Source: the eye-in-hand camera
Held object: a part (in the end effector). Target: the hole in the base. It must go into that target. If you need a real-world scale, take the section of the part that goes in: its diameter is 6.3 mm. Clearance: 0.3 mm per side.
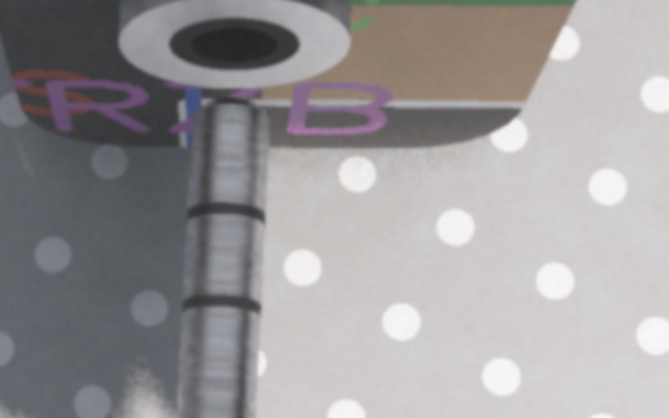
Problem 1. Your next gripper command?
Tilt the part's rear end 2 degrees to the right, pivoting on its tip. Move the part 3.2 mm nearer to the camera. Then guide it straight in.
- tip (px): (231, 107)
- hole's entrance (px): (234, 44)
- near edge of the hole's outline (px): (234, 26)
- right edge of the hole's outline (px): (277, 44)
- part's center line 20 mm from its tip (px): (219, 346)
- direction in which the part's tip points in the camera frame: [0.05, -0.99, 0.15]
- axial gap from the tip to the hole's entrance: 4.0 mm
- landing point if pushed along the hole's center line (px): (232, 60)
